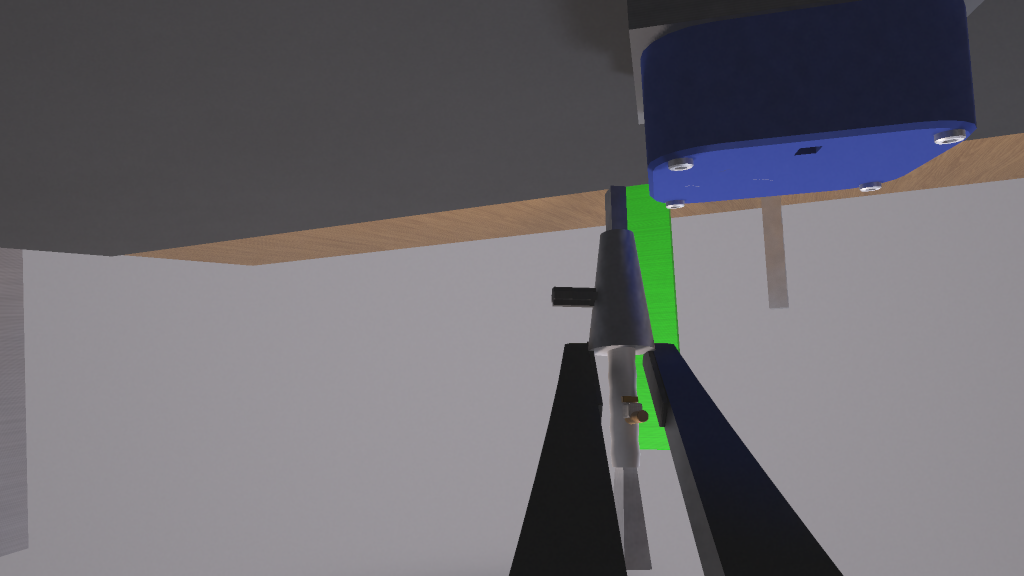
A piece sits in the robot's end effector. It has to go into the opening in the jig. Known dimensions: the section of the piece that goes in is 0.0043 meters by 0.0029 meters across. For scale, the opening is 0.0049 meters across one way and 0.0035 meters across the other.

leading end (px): x=615, y=190
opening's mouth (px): x=808, y=150
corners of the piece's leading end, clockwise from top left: x=610, y=185, x=625, y=186, x=619, y=194, x=604, y=194
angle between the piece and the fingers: 45 degrees
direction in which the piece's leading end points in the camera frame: [0.00, -0.97, 0.24]
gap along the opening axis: 1.6 mm
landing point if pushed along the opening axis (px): x=614, y=181
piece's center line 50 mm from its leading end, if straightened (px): x=632, y=457

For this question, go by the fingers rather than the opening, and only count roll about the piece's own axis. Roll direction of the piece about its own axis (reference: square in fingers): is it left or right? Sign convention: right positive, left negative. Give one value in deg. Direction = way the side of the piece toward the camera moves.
7

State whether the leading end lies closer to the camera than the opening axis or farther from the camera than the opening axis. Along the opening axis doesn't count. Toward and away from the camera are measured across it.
farther

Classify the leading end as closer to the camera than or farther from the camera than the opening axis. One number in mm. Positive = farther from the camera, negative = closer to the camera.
7.1

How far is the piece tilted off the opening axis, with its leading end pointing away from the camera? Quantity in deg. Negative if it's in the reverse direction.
11

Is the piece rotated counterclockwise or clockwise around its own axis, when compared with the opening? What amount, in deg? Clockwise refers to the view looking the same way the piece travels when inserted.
clockwise, 19 degrees

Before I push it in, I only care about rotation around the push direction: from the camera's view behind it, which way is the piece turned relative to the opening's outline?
Clockwise
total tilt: 11 degrees
